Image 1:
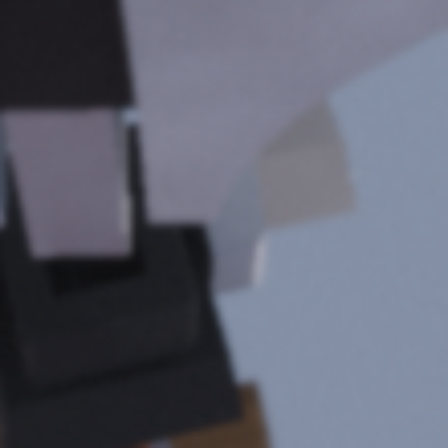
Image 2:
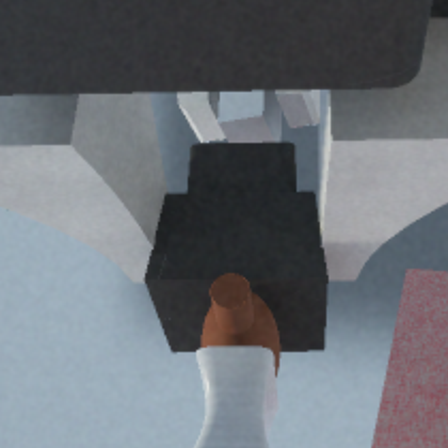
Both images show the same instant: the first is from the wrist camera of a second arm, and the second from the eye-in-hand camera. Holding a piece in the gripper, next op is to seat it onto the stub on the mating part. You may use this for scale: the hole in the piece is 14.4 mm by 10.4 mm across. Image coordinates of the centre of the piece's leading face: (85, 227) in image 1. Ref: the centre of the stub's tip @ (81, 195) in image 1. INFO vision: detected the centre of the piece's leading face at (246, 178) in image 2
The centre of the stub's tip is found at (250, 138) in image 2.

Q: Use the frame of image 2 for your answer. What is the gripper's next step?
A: Turn the piece 13.7° anticlockwise, as seen from its rear end. Shift the piece 2 mm further from the camera. Then guide it straight on.
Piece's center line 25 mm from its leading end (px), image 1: (96, 319)
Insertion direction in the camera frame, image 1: [-0.02, -0.52, -0.86]
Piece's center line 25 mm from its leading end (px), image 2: (243, 293)
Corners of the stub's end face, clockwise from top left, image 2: (217, 122), (262, 115), (280, 154), (238, 160)
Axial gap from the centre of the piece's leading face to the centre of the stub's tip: 11 mm
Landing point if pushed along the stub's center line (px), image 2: (248, 132)
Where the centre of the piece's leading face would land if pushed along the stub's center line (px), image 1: (78, 177)
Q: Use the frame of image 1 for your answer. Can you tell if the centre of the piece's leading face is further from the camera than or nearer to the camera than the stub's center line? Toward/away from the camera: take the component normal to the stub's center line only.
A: Further
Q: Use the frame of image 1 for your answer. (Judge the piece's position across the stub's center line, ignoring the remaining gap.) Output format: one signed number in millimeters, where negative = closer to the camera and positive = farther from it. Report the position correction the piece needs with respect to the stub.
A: -2
